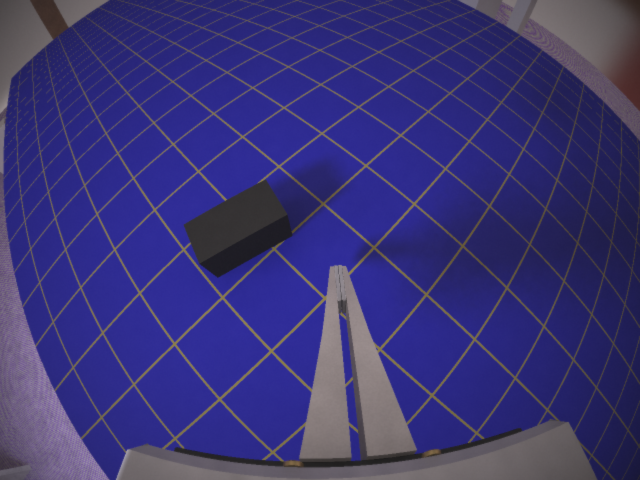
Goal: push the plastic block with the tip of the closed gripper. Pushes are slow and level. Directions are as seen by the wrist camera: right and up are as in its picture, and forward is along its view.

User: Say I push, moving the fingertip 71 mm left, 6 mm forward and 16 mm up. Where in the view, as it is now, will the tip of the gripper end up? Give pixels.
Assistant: [220, 243]

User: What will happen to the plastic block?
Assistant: It slides, and turns clockwise by about 25° (seen from above).

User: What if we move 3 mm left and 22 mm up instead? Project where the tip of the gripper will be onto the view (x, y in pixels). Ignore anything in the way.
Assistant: [331, 232]

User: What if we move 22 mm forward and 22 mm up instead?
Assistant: [335, 234]

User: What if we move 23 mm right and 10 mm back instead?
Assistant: [380, 273]

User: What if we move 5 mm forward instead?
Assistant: [336, 270]

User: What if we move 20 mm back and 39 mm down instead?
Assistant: [339, 350]
